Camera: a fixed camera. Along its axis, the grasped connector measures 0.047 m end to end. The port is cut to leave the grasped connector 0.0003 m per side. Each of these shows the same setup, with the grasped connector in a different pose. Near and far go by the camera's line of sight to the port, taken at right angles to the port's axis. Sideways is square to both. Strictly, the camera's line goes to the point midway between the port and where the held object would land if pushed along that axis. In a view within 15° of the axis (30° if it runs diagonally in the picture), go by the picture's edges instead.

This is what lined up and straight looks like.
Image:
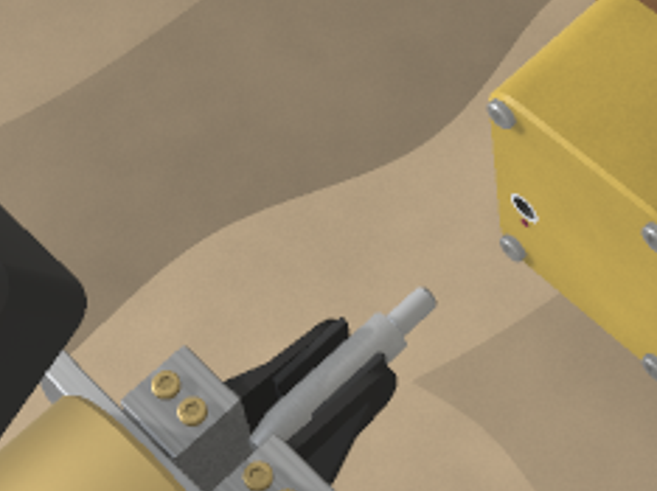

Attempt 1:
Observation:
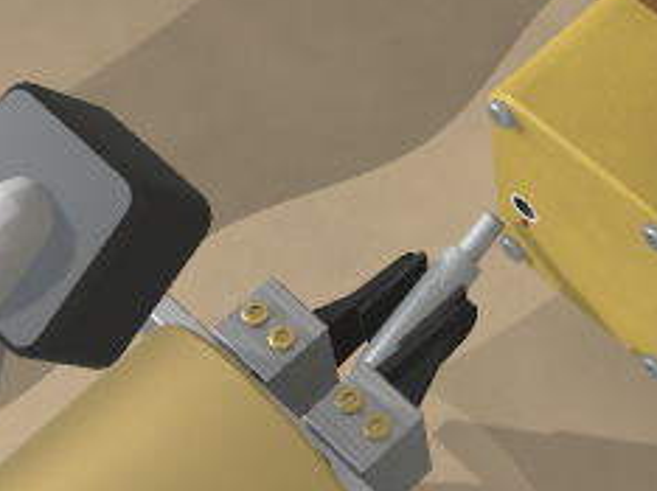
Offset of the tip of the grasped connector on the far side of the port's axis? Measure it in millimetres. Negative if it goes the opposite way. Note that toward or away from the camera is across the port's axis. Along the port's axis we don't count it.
9.6

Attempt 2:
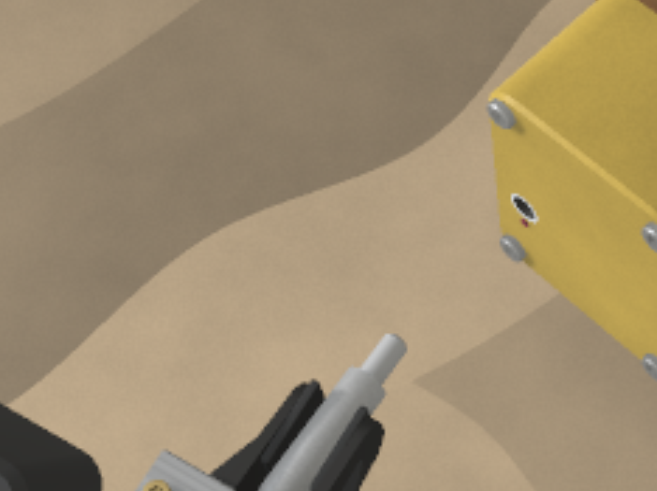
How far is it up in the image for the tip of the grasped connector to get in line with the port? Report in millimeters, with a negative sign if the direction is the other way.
2.4
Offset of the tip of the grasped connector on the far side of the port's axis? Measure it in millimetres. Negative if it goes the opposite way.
-1.2

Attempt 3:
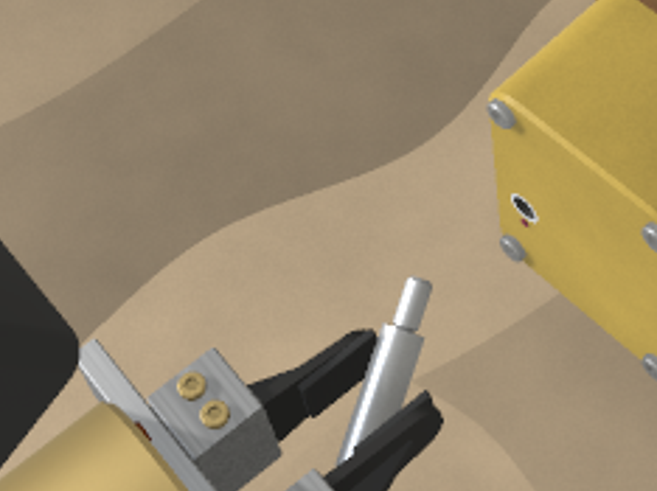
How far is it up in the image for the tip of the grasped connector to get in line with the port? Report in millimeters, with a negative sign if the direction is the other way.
-3.6
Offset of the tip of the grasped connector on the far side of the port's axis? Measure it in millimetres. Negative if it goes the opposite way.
1.4

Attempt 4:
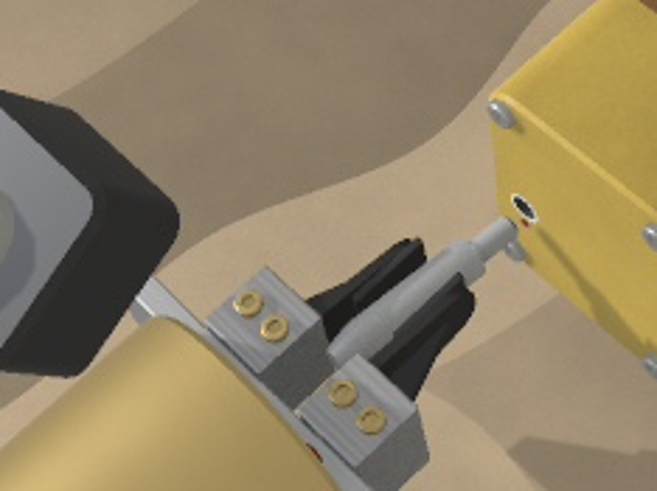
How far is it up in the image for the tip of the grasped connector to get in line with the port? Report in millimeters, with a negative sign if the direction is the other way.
0.8
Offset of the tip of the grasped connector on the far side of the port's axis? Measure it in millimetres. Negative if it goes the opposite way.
1.8

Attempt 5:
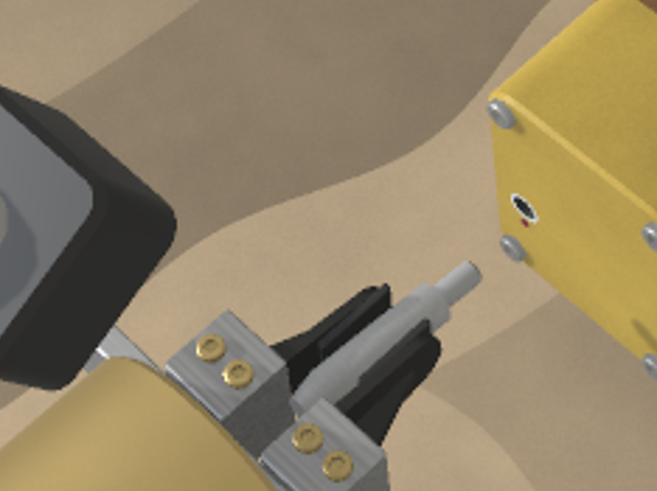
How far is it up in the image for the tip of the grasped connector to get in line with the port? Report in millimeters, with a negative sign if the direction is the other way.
2.5
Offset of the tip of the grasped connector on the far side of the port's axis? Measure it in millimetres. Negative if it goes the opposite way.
-5.5

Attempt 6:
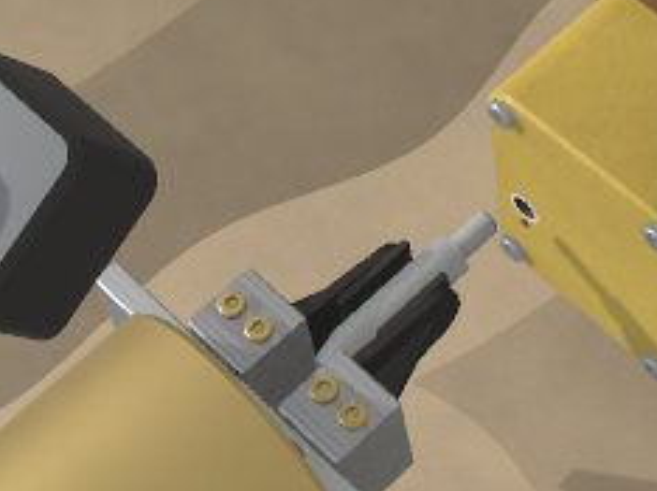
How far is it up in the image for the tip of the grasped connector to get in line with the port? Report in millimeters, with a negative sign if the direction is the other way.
-2.9
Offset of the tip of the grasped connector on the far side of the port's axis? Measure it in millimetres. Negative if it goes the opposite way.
-2.6

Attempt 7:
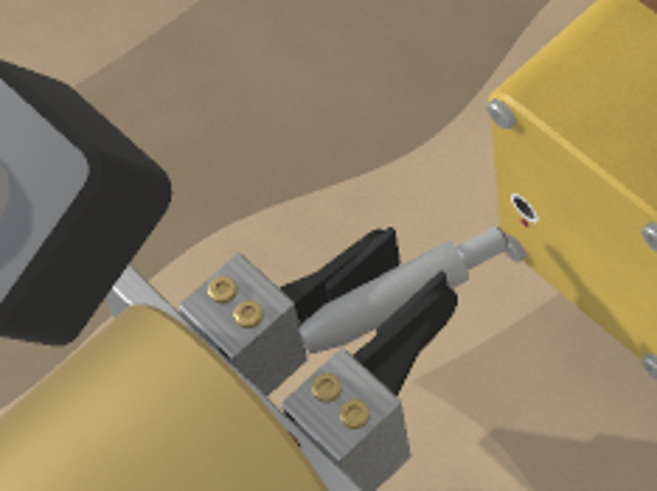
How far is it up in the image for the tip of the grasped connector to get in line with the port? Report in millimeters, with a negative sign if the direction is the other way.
1.5
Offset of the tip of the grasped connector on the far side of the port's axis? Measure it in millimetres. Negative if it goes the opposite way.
4.1
